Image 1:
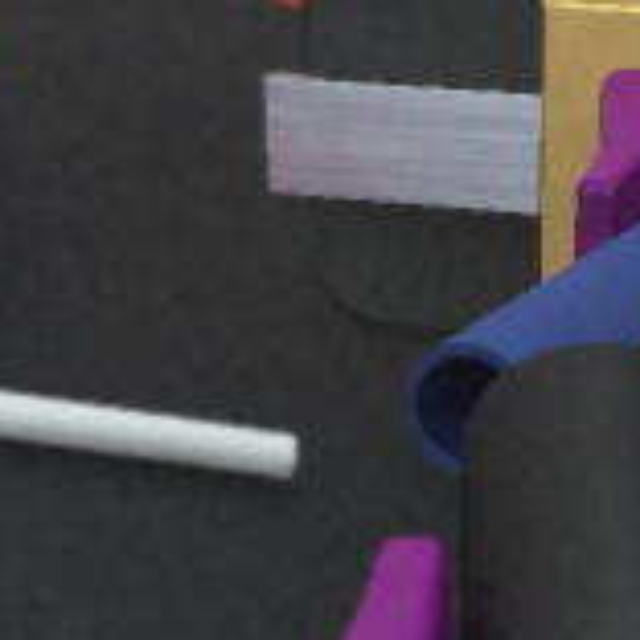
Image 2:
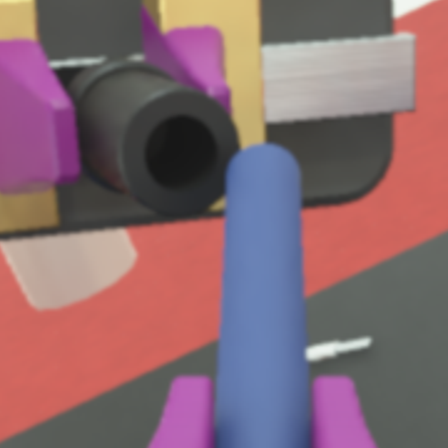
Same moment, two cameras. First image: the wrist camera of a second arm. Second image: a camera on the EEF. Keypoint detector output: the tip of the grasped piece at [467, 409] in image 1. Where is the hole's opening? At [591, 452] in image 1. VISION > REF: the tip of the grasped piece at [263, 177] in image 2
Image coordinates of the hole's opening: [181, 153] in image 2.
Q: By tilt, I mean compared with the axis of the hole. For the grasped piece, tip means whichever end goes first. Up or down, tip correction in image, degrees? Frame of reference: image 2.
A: Down 25°
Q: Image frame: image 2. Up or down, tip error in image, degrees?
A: Up 25°
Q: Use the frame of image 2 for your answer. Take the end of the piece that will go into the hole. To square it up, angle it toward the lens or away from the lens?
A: Toward the lens
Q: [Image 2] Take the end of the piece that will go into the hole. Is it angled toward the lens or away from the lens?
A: Away from the lens
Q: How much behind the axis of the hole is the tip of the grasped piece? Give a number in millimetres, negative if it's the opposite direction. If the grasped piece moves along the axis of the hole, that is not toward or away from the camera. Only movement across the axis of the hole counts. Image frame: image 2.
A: 8.4
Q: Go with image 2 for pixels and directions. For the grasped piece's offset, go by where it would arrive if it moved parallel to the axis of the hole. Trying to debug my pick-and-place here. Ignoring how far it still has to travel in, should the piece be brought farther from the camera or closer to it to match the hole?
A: Closer
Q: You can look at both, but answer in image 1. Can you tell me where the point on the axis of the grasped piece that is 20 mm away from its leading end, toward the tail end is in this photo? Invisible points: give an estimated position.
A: [552, 348]
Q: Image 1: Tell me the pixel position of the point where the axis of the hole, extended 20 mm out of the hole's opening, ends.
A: [579, 298]
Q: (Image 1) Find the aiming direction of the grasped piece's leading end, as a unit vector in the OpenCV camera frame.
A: [-0.27, 0.36, -0.90]
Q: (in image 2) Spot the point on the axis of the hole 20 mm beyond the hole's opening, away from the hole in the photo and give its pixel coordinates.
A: [224, 175]
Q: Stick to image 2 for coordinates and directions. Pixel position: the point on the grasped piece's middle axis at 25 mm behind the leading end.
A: [263, 281]
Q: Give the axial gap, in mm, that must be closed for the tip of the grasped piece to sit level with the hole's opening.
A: 9.6 mm
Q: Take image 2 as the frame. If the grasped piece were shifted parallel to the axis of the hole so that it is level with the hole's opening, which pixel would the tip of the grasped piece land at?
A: [241, 167]
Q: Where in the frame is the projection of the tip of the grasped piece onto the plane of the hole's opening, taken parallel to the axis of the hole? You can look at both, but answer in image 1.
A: [467, 487]
